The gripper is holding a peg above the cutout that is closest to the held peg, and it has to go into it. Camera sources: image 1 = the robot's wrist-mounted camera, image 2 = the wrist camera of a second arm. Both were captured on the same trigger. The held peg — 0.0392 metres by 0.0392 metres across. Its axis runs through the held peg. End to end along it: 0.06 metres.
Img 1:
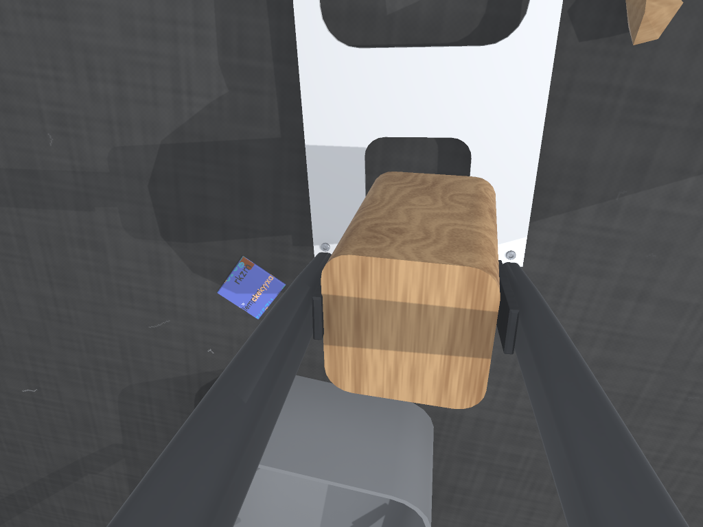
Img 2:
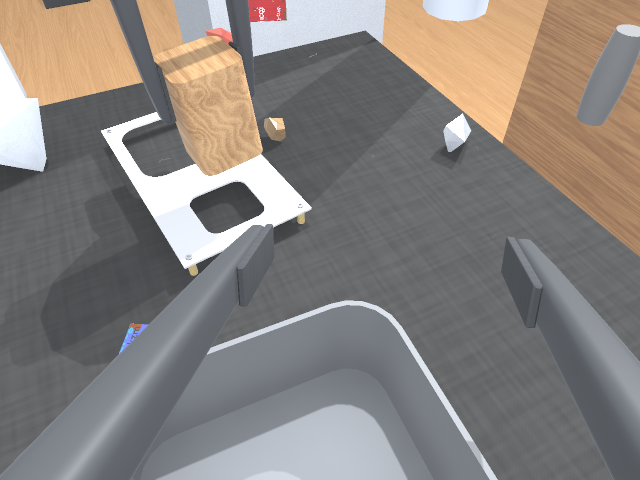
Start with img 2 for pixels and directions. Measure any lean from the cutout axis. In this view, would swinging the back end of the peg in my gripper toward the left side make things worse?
Yes

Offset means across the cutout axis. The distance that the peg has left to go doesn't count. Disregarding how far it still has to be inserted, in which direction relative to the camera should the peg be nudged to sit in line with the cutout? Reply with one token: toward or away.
toward

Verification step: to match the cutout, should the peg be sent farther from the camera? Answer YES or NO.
NO

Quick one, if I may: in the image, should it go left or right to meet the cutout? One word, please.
left

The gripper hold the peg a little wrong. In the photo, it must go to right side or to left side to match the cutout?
Left side
